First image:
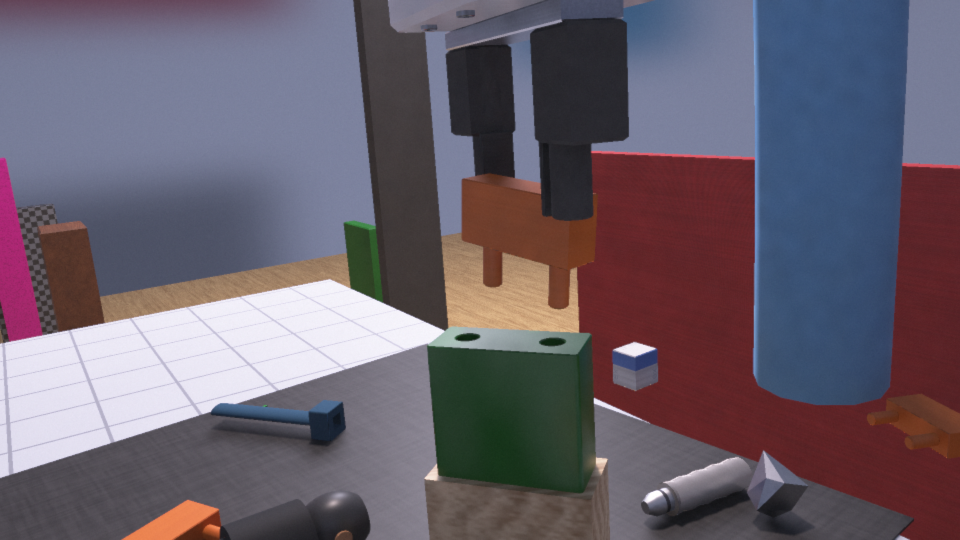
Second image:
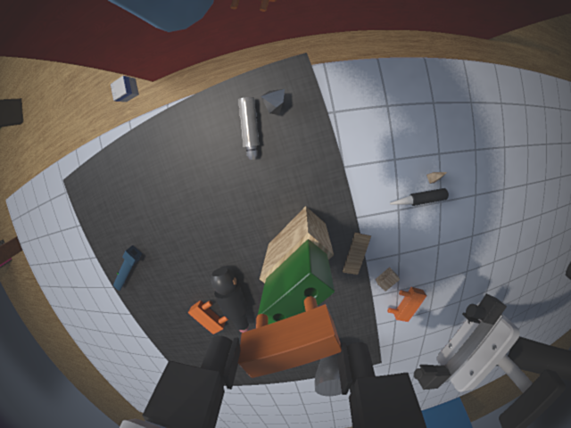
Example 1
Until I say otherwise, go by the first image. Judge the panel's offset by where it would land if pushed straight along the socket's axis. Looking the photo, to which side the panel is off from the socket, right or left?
Right
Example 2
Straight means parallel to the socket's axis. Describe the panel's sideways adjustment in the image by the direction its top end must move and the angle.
Left, 4°
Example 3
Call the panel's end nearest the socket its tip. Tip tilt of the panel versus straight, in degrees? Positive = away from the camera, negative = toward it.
+5°
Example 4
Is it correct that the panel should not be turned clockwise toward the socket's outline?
Yes
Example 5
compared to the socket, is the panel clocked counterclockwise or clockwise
clockwise
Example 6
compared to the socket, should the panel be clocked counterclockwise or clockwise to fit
counterclockwise
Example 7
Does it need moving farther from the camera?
No.
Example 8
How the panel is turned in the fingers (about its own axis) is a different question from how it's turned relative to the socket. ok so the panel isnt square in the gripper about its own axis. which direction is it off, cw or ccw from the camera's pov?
ccw
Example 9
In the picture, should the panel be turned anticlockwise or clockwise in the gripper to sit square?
clockwise
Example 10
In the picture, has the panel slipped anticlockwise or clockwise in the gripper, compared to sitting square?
anticlockwise
